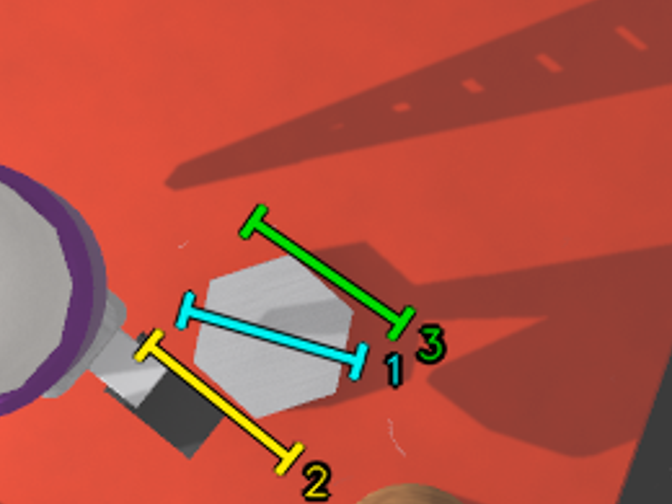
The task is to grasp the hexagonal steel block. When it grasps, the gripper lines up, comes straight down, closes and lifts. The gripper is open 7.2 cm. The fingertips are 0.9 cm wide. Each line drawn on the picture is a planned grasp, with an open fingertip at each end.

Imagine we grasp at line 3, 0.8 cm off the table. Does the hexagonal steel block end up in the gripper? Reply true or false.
false
